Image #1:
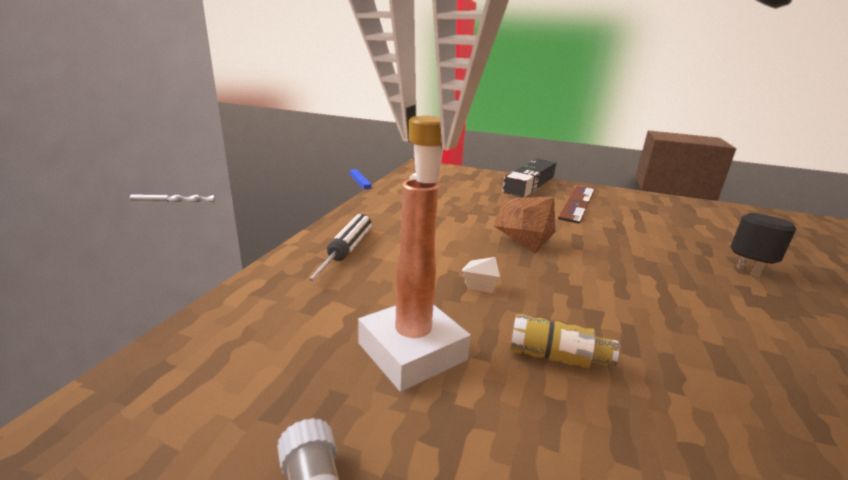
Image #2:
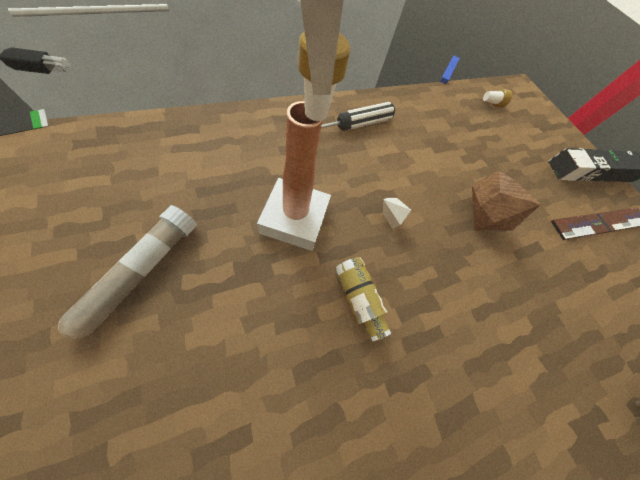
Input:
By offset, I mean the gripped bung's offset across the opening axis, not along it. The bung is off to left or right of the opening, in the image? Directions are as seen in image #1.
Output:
Right
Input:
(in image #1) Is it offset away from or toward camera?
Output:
Away
